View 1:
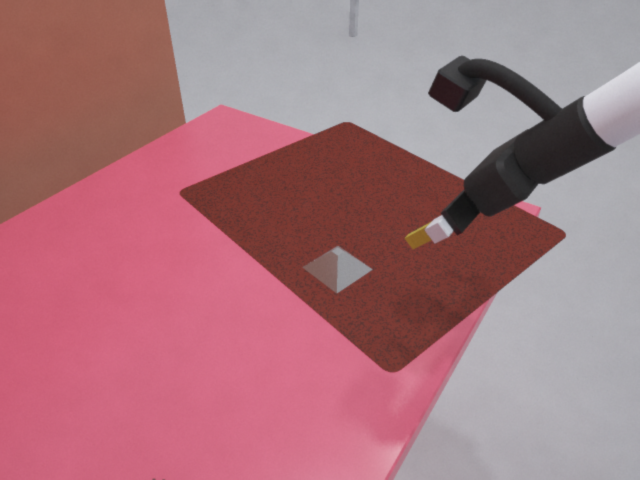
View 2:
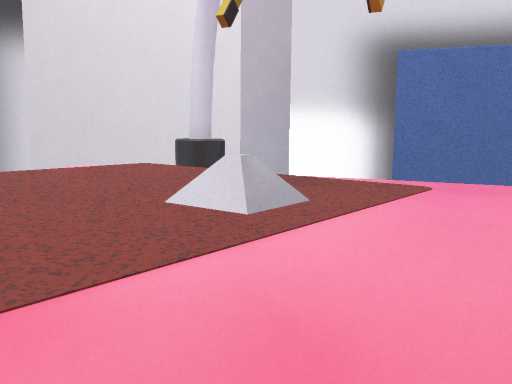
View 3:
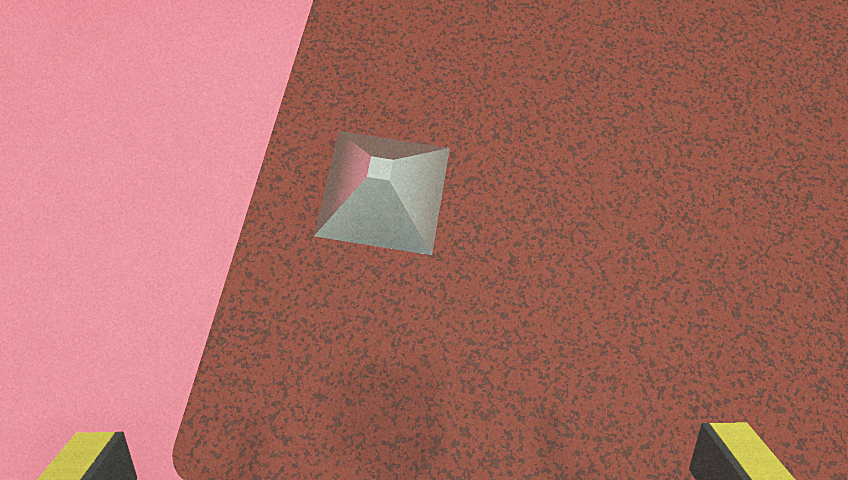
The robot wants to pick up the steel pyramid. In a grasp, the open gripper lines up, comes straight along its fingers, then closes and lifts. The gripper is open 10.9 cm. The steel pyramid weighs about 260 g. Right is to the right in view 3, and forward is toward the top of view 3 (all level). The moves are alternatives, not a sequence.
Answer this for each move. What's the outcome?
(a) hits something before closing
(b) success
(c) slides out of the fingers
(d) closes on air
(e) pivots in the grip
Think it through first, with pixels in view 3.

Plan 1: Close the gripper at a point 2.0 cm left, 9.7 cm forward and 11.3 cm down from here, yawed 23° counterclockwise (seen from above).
Open fingertips: [261, 243] and [478, 158]
Their height above the table: 0.9 cm
Way in: clear.
The fingers overlap it by 1.4 cm from their tips.
They meet a corner or a slope.
That's too steep for friction to hold.
Answer: c

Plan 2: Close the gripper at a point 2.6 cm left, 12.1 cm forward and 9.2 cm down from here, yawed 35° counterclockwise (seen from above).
Open fingertips: [248, 197] and [455, 69]
Their height above the table: 3.0 cm
Way in: clear.
Between the pads: nothing. They close 0.5 cm to the side of it.
Answer: d
